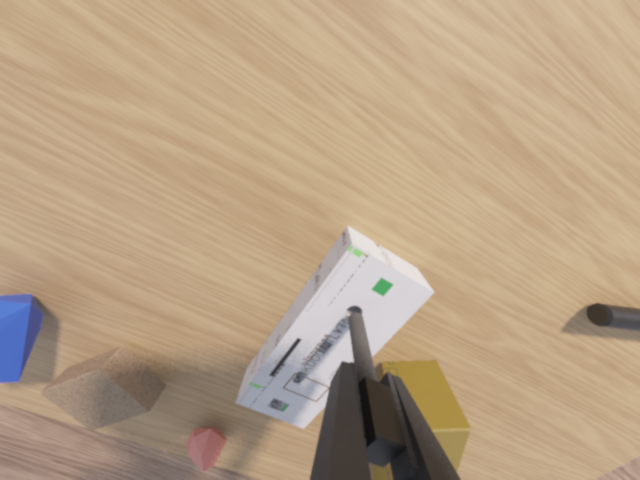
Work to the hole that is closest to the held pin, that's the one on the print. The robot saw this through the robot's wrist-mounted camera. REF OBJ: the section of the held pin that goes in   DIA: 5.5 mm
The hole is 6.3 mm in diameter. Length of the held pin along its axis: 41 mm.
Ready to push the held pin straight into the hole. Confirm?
Yes. It's lined up and straight, so guide it straight in.
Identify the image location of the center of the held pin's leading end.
(355, 318)
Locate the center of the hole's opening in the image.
(354, 312)
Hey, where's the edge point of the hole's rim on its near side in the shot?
(352, 305)
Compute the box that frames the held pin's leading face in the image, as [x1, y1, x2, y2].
[347, 312, 363, 324]
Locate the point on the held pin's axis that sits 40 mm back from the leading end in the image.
(378, 447)
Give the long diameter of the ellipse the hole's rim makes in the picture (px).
17 px
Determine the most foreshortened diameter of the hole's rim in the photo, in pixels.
14 px
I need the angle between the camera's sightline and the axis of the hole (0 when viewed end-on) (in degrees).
40°
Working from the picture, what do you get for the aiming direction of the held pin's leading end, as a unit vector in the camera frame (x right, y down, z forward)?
[-0.01, -0.39, 0.92]
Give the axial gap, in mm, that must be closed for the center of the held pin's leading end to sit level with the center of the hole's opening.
3.2 mm
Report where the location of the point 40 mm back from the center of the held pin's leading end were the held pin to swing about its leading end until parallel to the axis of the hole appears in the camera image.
(378, 448)
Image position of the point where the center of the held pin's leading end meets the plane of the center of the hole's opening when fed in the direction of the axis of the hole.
(354, 312)
